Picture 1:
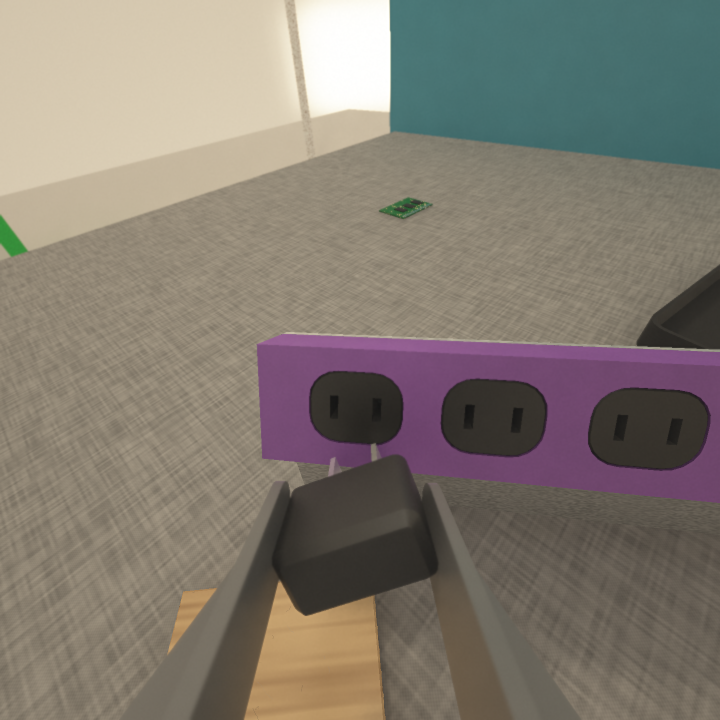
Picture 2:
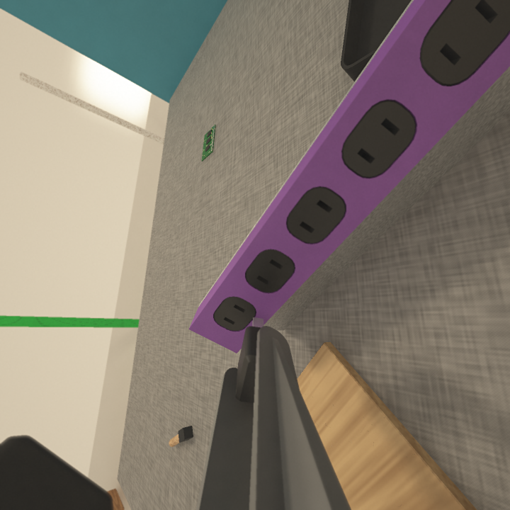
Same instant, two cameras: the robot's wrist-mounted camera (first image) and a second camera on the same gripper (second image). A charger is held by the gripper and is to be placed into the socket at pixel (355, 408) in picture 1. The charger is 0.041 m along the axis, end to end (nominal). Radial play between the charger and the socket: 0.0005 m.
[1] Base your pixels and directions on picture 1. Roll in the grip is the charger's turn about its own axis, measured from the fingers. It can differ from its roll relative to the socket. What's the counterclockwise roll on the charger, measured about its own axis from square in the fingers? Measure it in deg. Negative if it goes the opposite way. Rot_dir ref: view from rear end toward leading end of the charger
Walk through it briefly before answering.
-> Across its leading end, its midline runs from (334, 466) to (379, 451)
Square in the fingers, that would run from (333, 458) to (380, 459)
So it's rolled about 22° counterclockwise
Answer: +22
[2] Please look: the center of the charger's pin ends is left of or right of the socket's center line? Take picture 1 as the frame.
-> right
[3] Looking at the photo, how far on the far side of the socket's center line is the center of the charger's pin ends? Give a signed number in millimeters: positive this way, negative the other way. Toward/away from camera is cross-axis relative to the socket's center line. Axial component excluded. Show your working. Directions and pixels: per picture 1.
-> Picture 1: leading end at (356, 459), socket at (355, 408)
Picture 2: leading end at (256, 326), socket at (234, 314)
Let g be the gap along the axis, d the offset away from picture 1's camera, and s the offset to the right in picture 1
s ≈ 5.9 mm
In picture 1 it looks 13.2 mm out along the axis: 0.38 g + 0.92 d - 0.07 s = 13.2
In picture 2 it looks 4.0 mm out along the axis: 0.7 g + 0.45 d - 0.56 s = 4.0
Solving: g = 1.3 mm, d = 14.3 mm
Answer: +14.3
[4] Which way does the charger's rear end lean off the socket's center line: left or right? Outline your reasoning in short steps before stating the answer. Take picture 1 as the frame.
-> Leading end at (356, 459)
30 mm back along its center line: (355, 530)
If it were straight, that would be at (334, 526)
The difference has a component of 21.3 px right
At about 4.65 px/mm, that's 21.3 / 4.65 = 4.6 mm
Its rear end leans asin(4.6 / 30) = 9° that way, so its leading end points left
Answer: right
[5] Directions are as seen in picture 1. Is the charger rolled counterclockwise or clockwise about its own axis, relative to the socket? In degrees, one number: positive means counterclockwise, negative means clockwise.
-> +22
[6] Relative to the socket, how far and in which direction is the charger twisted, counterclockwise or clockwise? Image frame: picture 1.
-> It's twisted 22° counterclockwise.
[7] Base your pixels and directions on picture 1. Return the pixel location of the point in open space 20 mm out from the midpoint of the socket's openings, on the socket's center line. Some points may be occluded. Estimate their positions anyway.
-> (341, 438)
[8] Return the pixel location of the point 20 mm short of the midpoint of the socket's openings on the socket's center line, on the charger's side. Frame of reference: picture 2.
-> (228, 340)
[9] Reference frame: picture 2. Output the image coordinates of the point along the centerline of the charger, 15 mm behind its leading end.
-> (256, 344)
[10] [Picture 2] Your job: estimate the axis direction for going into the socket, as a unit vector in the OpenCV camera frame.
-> [0.10, -0.49, 0.86]
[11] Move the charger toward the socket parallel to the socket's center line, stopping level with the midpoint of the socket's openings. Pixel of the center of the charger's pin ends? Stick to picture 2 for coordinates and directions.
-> (256, 325)
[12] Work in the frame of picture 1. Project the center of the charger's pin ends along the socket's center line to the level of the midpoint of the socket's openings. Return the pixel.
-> (357, 457)
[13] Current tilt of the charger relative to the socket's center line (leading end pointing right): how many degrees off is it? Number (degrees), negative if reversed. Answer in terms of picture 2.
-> -4
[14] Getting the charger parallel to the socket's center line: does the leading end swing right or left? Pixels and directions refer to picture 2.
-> right
